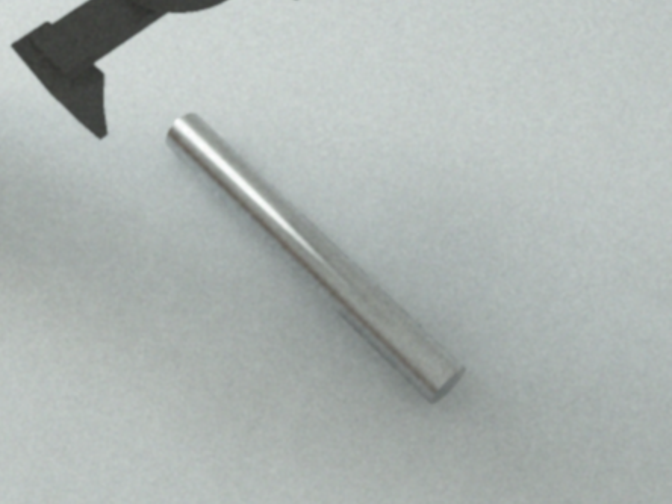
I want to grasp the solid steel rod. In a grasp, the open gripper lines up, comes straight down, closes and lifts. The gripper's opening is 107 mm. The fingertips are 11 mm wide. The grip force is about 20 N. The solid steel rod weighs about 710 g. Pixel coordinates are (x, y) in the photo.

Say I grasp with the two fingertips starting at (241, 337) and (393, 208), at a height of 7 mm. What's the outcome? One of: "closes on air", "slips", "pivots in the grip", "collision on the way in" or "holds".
holds
